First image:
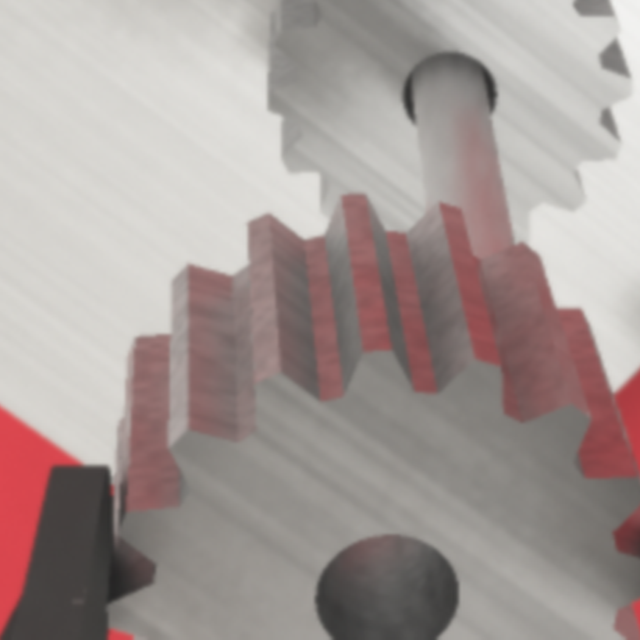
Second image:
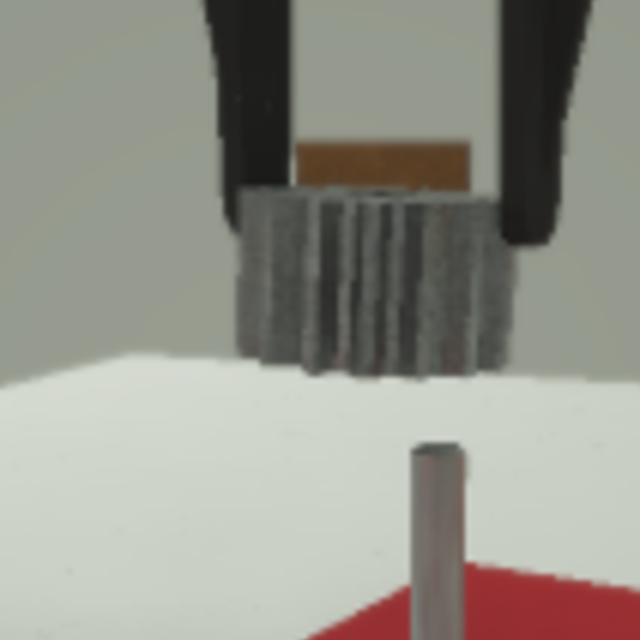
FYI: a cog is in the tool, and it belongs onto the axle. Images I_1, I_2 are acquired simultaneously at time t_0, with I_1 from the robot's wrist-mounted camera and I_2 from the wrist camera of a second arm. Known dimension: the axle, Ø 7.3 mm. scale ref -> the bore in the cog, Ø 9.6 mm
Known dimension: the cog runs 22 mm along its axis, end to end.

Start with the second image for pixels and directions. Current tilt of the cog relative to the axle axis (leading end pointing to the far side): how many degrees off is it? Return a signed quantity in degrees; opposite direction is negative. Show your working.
If it were straight, the cog would be seen about 82° from end-on
It's seen about 81° from end-on
Its rear end leans 82 - 81 = 1° to the near side, so its leading end points to the far side
=> 1

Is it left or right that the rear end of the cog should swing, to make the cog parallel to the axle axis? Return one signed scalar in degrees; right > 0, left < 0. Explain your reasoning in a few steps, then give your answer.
Leading end at (371, 356)
20 mm back along its center line: (378, 206)
If it were straight, that would be at (371, 206)
The difference has a component of 6.7 px right
At about 7.65 px/mm, that's 6.7 / 7.65 = 0.9 mm
Its rear end leans asin(0.9 / 20) = 3° that way, so its leading end points left
=> -3

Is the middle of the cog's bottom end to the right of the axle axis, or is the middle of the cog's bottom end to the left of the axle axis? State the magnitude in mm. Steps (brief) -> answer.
Leading end at (371, 356), axle at (439, 446)
Gap along the axis ≈ 11.5 mm
Pushed straight on, it lands at (371, 439)
Its miss has a component of 68.2 px left
Scale that way ≈ 7.5 px/mm
Offset = 68.2 / 7.5 = 9.1 mm
=> 9.1 mm left

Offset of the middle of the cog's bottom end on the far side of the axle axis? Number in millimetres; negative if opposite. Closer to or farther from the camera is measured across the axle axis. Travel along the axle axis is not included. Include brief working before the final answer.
The second image: leading end at (371, 356), axle at (439, 446)
The first image: leading end at (362, 413), axle at (486, 334)
Let g be the gap along the axis, d the offset away from the second image's camera, and s the offset to the right in the second image
s ≈ -9.1 mm
In the second image it looks 12.1 mm out along the axis: 0.98 g + 0.2 d = 12.1
In the first image it looks 4.5 mm out along the axis: 0.51 g - 0.82 d - 0.26 s = 4.5
Solving: g = 11.4 mm, d = 4.5 mm
=> 4.5

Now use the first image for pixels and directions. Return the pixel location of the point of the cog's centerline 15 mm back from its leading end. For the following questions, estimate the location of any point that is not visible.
(379, 535)

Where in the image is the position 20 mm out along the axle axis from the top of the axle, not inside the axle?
(508, 480)

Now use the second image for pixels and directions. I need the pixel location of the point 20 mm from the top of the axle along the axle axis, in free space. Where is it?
(441, 296)

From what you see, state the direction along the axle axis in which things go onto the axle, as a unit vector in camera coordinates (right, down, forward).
[0.01, 0.98, 0.20]

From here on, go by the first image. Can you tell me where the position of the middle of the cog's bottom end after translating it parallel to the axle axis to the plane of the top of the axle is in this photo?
(359, 334)
